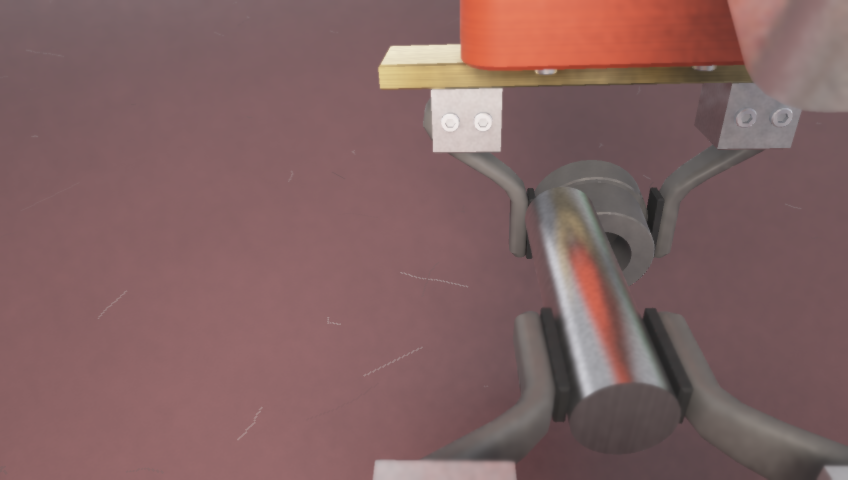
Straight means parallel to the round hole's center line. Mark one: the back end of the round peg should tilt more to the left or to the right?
left
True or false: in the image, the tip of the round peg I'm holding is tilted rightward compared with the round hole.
False
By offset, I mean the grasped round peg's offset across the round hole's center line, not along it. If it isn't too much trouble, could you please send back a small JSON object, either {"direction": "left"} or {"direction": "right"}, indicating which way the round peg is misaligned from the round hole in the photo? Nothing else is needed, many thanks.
{"direction": "left"}
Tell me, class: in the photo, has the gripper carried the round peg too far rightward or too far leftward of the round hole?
It has carried it too far leftward.
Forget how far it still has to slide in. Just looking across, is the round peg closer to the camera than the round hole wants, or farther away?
closer
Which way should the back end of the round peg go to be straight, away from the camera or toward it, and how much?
Away from the camera, 4 degrees.
